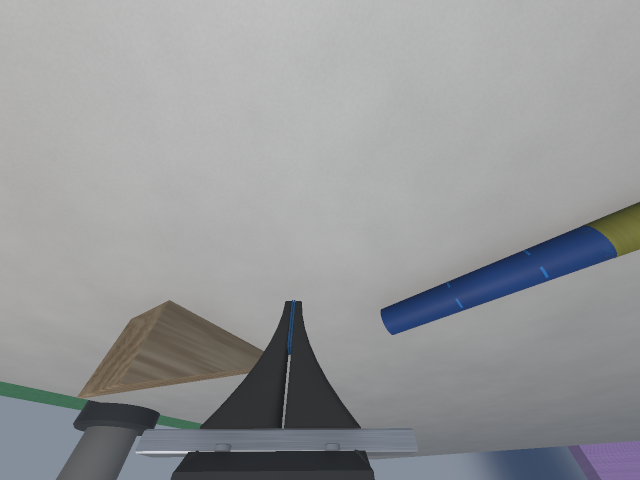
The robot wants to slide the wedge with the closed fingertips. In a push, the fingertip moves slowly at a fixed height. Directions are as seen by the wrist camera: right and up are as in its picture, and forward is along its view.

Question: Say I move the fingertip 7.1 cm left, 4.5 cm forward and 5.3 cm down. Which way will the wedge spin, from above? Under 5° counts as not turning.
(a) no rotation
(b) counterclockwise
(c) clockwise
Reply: c
